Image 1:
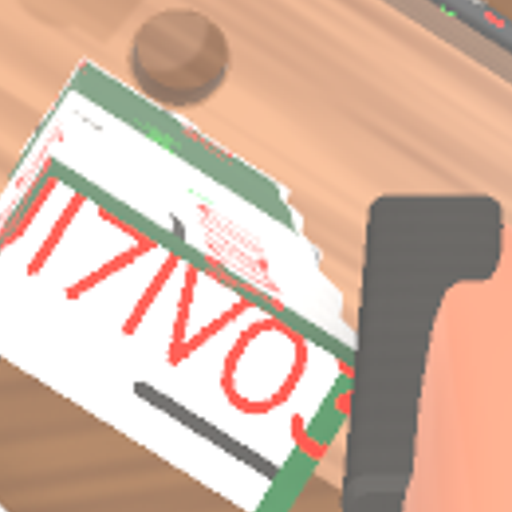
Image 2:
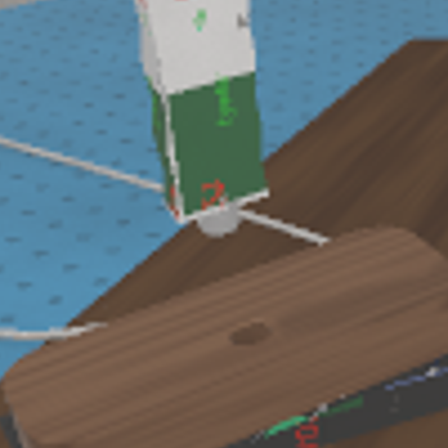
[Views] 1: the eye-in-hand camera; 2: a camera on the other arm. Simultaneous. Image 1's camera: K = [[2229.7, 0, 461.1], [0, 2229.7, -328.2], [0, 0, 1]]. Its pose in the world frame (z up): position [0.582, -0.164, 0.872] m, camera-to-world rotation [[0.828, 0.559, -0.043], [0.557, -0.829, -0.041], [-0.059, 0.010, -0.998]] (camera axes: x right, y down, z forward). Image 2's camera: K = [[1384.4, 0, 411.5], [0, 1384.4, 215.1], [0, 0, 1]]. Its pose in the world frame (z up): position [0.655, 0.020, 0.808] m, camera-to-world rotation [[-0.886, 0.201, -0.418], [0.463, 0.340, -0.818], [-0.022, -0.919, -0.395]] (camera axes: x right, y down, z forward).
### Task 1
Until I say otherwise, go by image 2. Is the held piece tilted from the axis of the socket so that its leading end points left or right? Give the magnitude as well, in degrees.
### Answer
Left, 4.8°
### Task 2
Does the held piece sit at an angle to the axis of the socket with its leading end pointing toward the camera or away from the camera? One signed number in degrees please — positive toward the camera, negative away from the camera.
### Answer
-10.8
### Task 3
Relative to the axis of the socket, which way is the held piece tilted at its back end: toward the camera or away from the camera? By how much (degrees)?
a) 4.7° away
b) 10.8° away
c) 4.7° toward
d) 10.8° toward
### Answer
d
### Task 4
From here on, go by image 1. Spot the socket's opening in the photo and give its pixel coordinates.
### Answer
[178, 60]
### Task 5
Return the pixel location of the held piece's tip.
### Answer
[156, 162]
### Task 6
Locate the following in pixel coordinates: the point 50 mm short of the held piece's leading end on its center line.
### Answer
[160, 266]
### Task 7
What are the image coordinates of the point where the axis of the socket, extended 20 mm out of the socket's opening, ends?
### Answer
[160, 125]
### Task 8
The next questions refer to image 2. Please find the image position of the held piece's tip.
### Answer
[219, 223]
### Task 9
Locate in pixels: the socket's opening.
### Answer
[250, 332]
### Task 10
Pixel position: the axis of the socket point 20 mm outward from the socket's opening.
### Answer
[230, 245]
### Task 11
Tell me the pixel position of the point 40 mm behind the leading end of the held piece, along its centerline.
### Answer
[196, 40]
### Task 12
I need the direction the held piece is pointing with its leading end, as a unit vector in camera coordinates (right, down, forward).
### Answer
[0.02, 0.81, 0.59]
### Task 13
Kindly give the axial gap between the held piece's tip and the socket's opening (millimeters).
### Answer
24.9 mm
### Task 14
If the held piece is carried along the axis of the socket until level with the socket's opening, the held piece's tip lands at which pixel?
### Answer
[244, 332]
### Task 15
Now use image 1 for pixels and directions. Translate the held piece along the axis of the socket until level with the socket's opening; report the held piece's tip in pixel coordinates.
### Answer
[179, 76]
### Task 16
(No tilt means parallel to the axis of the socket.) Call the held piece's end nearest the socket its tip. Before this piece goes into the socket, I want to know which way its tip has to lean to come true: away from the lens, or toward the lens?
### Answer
Toward the lens
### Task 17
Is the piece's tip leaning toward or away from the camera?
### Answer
It's leaning away from the camera.
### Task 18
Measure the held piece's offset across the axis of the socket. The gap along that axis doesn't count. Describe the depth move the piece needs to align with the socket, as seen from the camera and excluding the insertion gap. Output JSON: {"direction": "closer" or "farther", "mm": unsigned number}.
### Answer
{"direction": "closer", "mm": 1.4}
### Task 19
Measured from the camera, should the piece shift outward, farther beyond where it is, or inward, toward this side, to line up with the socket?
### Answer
Inward
